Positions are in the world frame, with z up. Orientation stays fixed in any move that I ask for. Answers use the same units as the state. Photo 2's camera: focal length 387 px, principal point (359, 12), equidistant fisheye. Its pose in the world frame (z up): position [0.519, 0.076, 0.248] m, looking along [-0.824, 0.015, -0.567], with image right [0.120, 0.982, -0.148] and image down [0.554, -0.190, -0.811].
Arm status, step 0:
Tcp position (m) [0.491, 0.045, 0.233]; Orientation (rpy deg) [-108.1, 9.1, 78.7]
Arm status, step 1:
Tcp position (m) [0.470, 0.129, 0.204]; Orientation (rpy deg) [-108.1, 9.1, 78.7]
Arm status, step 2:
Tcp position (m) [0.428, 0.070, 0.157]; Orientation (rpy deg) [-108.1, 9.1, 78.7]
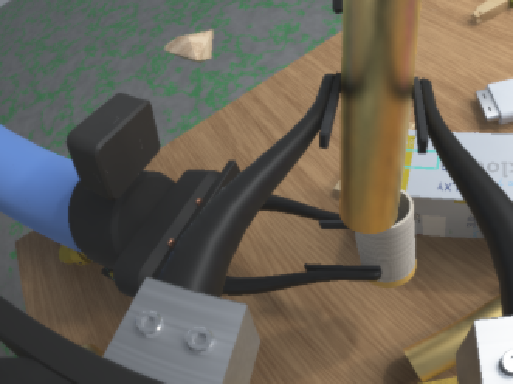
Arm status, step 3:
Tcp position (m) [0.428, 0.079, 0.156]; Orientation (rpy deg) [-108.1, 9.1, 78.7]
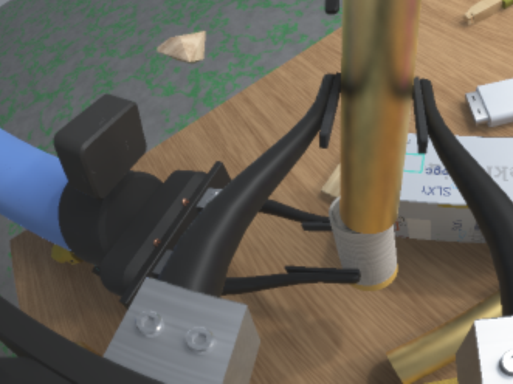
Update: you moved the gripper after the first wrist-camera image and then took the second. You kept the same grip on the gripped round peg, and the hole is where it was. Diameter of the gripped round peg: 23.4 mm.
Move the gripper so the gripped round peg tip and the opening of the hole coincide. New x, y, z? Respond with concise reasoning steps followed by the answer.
Now at [0.428, 0.079, 0.156]
Move by [-0.003, -0.004, -0.003]
x: 0.428 - 0.003 = 0.425
y: 0.079 - 0.004 = 0.075
z: 0.156 - 0.003 = 0.153
So: [0.425, 0.075, 0.153]

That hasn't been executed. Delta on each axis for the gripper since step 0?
[-0.063, 0.034, -0.077]

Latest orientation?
[-108.1, 9.1, 78.7]
